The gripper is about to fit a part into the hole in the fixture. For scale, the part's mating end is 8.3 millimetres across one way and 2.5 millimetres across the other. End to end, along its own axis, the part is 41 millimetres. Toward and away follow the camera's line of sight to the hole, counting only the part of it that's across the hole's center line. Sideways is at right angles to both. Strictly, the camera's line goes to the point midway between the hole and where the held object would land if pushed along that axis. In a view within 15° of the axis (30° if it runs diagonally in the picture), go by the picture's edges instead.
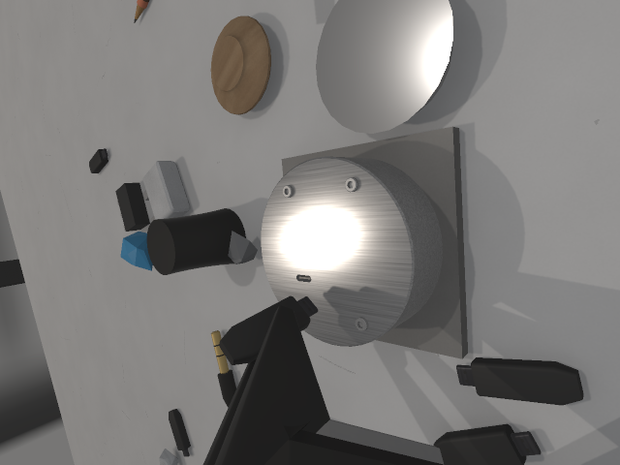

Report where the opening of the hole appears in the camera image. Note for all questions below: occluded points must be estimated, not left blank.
(303, 278)
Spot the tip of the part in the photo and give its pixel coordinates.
(312, 304)
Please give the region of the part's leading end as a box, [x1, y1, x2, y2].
[305, 296, 318, 312]
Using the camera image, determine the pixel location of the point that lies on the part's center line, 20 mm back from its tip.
(273, 326)
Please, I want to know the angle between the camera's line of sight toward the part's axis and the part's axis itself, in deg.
57
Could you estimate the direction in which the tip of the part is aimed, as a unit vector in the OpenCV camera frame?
[0.74, -0.31, 0.59]
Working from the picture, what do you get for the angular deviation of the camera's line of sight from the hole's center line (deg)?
44
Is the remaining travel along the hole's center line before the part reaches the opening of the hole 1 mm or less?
No
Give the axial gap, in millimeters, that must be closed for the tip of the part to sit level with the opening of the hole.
6 mm
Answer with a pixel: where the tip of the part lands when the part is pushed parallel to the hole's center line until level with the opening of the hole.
(320, 300)
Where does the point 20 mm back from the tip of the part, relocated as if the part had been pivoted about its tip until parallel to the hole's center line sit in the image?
(277, 318)
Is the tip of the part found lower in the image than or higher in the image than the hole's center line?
Lower
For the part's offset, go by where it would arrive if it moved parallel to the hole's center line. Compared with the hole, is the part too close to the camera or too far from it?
Too close
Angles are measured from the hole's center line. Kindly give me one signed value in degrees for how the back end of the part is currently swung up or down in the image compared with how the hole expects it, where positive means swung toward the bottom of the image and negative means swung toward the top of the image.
+7°
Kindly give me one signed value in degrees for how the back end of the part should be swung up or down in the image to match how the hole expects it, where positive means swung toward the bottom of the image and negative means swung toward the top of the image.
-7°
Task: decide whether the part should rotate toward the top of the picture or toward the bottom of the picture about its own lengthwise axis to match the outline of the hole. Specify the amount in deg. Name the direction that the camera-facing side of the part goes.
43° up
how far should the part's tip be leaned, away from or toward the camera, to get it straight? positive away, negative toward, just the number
+12°
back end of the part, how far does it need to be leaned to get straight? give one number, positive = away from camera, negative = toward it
-12°
